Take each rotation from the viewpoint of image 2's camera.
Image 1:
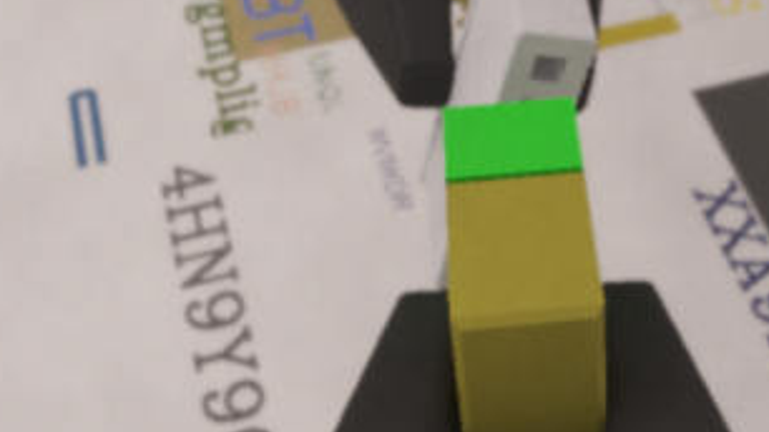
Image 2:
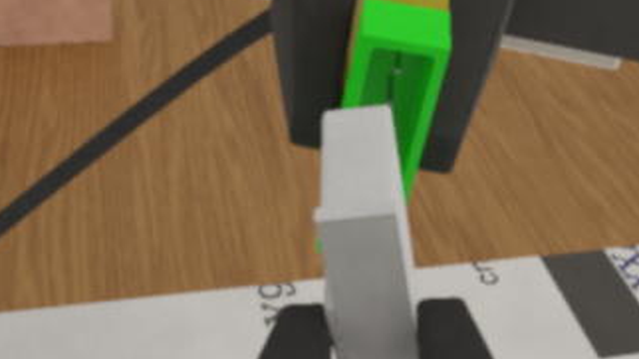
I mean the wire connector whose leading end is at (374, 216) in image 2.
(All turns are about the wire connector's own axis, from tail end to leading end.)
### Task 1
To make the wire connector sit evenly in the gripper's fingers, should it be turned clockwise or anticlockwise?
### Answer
Clockwise

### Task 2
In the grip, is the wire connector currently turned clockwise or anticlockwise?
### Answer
Anticlockwise

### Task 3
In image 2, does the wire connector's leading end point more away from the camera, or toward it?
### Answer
Away
